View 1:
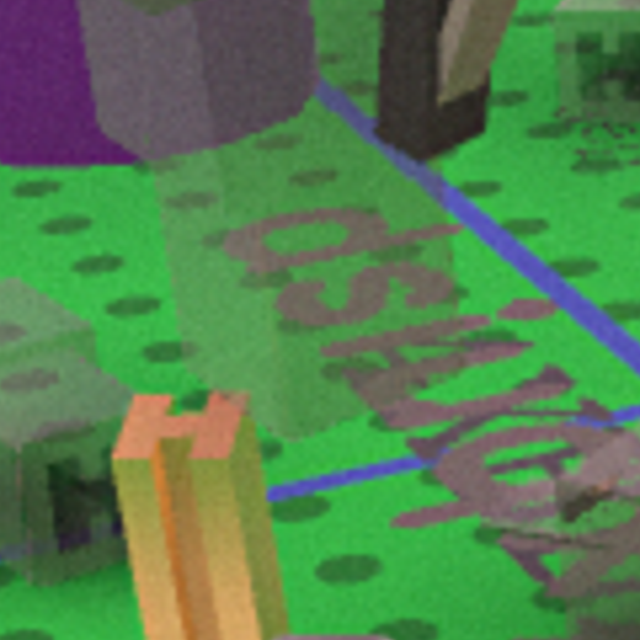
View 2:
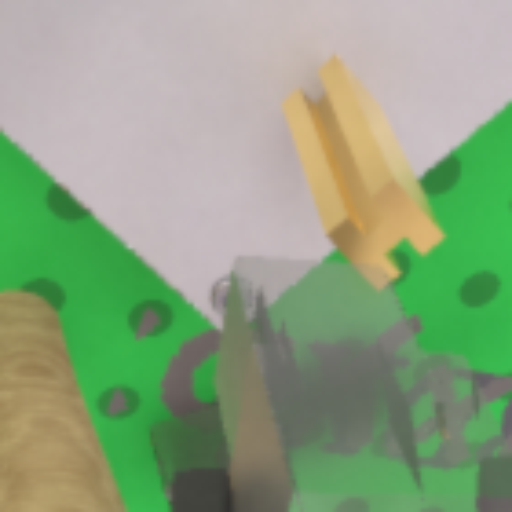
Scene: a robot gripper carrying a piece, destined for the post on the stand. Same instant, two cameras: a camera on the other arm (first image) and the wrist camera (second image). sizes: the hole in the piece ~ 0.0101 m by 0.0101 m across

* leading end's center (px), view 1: [325, 370]
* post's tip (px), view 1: [180, 425]
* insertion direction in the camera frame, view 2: [-0.13, -0.65, 0.75]
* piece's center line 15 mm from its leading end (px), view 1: [300, 195]
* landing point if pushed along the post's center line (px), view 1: [334, 430]
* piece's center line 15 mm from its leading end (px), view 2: [325, 410]
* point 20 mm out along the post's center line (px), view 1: [140, 205]
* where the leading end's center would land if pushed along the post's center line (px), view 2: [291, 302]
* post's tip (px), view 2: [385, 236]
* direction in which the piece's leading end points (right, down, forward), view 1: [0.09, 0.87, 0.49]
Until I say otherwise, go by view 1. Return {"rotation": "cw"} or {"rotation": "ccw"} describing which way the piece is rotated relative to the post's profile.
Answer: {"rotation": "ccw"}
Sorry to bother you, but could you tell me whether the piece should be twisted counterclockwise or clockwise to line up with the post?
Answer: Clockwise
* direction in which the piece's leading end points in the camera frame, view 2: [-0.18, -0.67, 0.72]
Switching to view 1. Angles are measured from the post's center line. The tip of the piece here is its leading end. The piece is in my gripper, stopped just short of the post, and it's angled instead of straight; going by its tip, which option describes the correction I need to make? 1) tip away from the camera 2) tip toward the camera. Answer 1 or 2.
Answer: 1
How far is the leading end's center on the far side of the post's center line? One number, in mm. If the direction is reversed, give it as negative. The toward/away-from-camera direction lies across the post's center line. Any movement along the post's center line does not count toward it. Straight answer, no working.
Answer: -4
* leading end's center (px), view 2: [298, 327]
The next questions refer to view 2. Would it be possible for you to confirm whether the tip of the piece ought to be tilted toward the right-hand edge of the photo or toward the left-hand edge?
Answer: It ought to be tilted toward the right-hand edge.
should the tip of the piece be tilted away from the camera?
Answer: yes
